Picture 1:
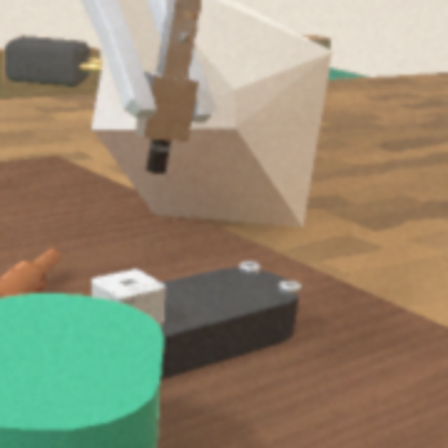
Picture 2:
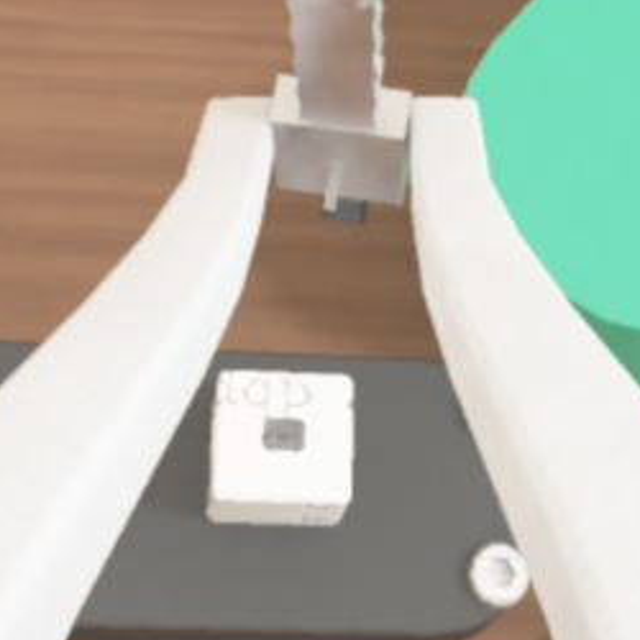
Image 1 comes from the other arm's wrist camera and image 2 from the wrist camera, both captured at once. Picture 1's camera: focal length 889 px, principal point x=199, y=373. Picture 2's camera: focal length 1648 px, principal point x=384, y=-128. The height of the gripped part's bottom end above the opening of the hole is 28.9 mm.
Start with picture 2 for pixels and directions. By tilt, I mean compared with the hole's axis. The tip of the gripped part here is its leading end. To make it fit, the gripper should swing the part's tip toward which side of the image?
Left

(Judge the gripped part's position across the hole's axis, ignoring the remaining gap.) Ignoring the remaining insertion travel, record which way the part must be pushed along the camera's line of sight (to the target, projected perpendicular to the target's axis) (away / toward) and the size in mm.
Toward, 11.7 mm

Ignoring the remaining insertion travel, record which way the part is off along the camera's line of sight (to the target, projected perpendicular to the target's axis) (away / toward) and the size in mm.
Away, 11.7 mm

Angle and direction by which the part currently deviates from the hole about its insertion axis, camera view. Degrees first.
9° clockwise

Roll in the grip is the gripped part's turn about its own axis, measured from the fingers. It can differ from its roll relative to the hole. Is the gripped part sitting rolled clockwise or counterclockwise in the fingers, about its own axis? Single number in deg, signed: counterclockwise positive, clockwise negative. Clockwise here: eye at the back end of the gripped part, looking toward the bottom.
-9
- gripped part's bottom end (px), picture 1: x=155, y=172
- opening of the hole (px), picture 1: x=128, y=282
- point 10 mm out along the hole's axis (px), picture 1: x=130, y=241
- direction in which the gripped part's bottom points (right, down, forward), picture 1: [-0.19, 0.90, 0.39]
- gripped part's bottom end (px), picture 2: x=345, y=209
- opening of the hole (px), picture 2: x=284, y=434
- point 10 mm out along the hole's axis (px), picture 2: x=293, y=405
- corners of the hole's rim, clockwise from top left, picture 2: x=262, y=416, x=306, y=418, x=305, y=452, x=261, y=451
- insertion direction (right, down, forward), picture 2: [-0.13, 0.55, 0.82]
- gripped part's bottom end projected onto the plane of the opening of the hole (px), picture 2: x=312, y=319
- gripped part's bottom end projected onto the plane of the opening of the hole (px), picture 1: x=149, y=301

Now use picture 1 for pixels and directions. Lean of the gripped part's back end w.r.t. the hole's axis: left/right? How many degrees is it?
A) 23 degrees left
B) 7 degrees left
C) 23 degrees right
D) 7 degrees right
D

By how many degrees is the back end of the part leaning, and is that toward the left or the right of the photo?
7°, toward the right.
